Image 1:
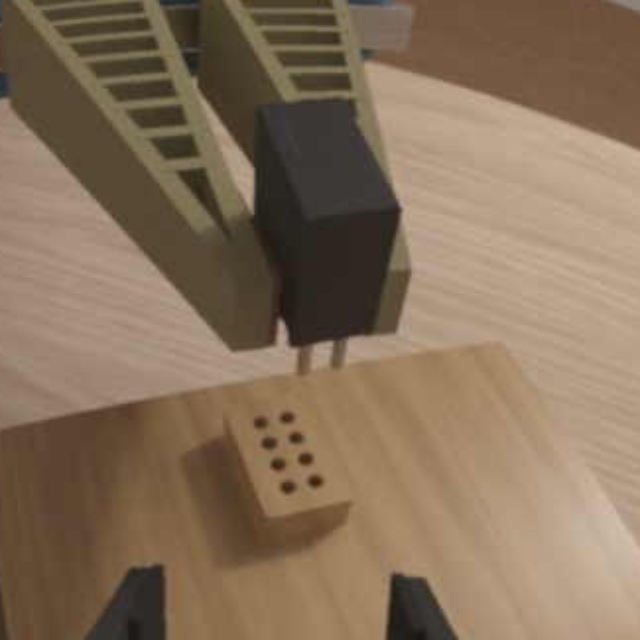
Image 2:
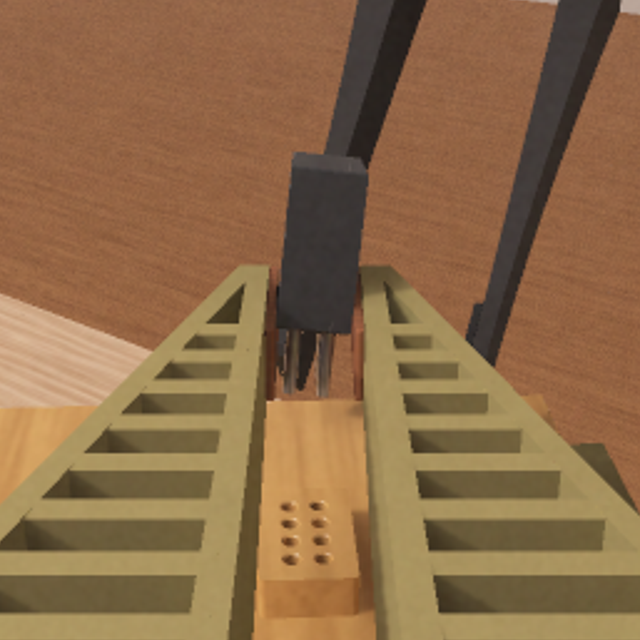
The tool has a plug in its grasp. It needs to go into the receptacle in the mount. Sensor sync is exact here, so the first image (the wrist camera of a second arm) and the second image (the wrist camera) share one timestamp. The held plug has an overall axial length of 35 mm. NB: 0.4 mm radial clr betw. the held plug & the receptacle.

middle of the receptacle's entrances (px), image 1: [286, 450]
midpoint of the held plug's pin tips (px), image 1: [305, 326]
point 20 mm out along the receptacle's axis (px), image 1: [299, 369]
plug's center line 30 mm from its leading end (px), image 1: [322, 179]
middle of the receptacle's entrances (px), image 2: [305, 531]
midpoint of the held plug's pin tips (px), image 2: [305, 379]
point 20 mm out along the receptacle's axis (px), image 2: [305, 427]
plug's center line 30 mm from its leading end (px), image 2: [325, 191]
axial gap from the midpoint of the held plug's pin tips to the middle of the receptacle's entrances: 28.8 mm
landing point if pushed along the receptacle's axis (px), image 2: [305, 532]
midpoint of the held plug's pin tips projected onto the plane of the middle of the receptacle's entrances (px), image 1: [286, 449]
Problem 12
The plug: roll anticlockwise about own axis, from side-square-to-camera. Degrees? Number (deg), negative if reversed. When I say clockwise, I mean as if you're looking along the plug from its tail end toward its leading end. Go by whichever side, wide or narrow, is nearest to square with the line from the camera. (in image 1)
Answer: +21.2
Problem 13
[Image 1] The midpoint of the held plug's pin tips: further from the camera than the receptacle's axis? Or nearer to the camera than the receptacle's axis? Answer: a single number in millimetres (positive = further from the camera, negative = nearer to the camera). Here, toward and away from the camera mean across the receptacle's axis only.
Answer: +0.2
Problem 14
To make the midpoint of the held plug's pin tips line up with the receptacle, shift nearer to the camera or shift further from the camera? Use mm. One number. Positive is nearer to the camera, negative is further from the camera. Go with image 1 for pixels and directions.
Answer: +0.2
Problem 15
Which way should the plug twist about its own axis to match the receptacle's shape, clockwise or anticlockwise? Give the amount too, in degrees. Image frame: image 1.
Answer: anticlockwise, 2.8 degrees
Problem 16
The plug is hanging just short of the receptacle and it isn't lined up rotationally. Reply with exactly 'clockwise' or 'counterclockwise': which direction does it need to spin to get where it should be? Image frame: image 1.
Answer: counterclockwise
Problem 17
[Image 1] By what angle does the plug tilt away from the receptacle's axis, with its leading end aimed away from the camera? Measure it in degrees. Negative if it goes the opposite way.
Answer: +12.8
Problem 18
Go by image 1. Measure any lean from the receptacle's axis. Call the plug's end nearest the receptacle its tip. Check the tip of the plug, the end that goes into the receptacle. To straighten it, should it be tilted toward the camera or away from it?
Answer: Toward the camera
